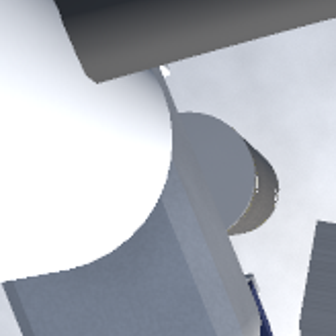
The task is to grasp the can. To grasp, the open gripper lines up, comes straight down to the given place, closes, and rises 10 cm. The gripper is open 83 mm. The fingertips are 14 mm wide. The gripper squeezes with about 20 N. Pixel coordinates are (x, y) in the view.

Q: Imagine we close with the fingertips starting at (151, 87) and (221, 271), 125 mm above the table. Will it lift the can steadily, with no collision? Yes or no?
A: Yes
